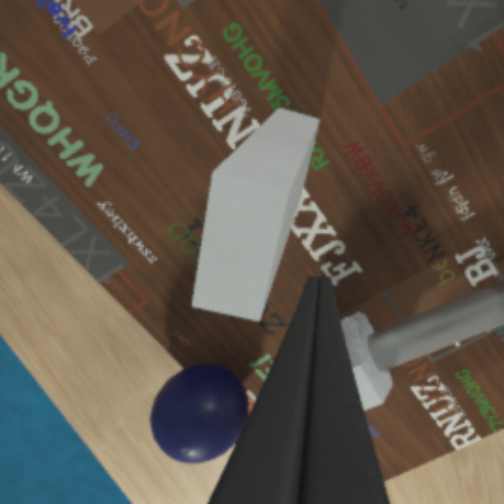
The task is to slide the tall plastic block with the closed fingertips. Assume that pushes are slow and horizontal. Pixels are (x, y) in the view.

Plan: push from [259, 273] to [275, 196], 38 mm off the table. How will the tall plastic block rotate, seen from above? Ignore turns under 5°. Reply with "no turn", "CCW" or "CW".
no turn
